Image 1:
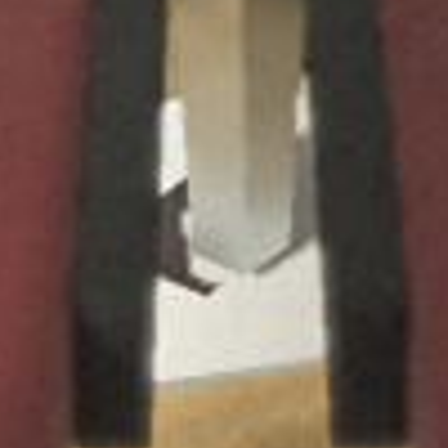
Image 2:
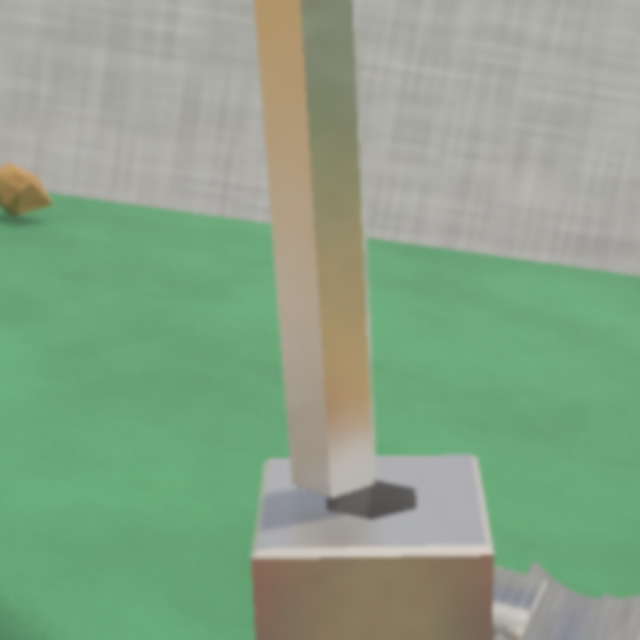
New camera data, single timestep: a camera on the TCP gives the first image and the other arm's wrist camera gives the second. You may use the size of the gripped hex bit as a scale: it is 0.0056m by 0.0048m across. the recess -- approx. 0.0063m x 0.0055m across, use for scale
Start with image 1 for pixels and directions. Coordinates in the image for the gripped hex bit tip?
(238, 223)

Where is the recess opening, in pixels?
(197, 235)

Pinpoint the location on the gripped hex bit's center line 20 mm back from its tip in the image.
(237, 131)

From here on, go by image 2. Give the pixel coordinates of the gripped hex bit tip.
(334, 475)

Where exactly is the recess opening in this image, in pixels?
(371, 498)

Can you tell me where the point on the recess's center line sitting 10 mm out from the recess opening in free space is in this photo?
(368, 340)

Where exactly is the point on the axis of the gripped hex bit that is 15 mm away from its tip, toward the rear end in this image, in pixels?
(320, 247)

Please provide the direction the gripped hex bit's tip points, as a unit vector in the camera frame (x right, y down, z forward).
[0.05, 0.82, 0.58]

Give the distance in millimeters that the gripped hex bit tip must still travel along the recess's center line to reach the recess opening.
1.7 mm

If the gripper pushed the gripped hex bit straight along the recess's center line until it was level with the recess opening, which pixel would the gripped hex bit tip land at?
(335, 501)

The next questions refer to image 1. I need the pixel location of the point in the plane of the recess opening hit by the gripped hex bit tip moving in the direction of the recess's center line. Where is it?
(238, 224)

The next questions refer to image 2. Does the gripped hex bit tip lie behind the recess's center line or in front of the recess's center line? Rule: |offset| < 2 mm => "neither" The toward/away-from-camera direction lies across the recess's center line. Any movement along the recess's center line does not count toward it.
neither

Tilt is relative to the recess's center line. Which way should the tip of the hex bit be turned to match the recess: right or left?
Left

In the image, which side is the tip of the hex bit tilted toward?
Right

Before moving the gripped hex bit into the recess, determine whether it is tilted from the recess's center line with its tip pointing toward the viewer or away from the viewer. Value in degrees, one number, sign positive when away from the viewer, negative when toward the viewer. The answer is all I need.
+11

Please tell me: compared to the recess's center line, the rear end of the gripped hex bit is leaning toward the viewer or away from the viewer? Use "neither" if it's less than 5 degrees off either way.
toward

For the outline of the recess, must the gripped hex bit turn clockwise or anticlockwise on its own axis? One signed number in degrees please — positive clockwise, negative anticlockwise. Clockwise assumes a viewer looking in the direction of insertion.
-3
